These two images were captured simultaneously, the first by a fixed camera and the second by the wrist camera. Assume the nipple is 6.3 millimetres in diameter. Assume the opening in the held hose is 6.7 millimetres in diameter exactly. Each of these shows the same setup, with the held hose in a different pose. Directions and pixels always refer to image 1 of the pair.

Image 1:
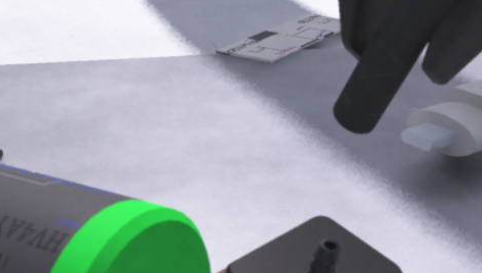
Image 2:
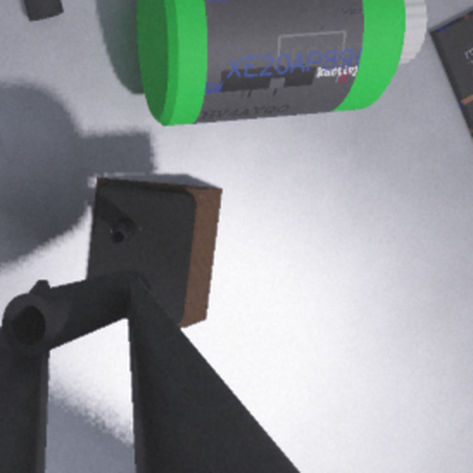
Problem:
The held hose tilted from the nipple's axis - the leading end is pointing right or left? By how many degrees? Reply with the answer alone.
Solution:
left, 10 degrees

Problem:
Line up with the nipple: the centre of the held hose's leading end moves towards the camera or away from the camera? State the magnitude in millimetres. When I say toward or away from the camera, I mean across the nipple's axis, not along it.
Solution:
towards, 9.3 mm

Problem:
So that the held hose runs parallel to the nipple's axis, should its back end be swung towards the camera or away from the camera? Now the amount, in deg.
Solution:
away, 13 degrees

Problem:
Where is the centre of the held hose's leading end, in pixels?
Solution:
x=353, y=117

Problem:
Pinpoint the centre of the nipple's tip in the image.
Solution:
x=330, y=245

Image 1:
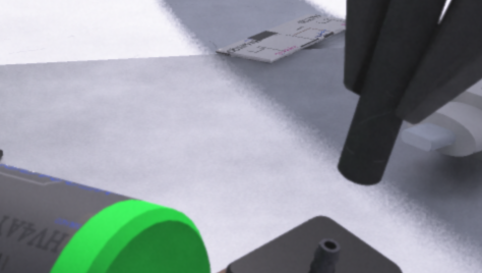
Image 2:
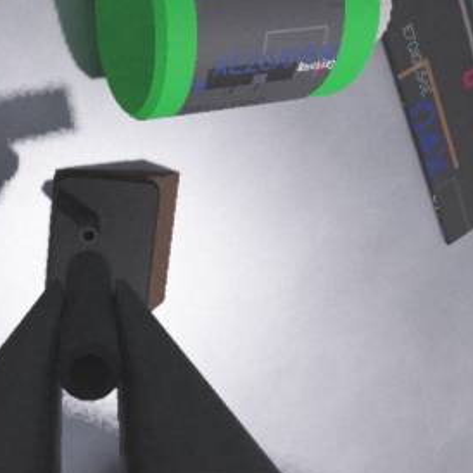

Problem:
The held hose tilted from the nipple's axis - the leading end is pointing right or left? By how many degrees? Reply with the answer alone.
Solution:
0 degrees

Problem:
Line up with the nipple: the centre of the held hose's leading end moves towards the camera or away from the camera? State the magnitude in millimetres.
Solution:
towards, 2.1 mm

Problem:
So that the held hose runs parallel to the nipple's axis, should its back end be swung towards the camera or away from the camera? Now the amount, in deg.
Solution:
0 degrees

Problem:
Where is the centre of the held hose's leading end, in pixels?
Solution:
x=359, y=172

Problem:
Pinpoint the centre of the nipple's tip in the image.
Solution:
x=330, y=245

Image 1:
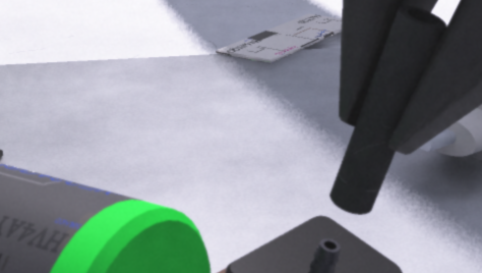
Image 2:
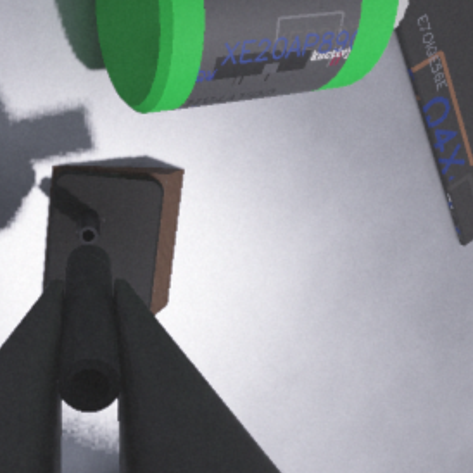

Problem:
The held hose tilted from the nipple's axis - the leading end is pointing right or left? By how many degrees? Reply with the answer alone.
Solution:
left, 2 degrees

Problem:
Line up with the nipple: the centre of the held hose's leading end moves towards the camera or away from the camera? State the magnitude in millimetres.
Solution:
towards, 3.2 mm

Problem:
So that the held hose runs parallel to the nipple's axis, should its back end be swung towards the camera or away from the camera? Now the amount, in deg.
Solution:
towards, 5 degrees

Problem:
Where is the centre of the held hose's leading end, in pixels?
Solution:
x=350, y=202

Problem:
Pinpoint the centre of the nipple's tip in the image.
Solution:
x=330, y=245
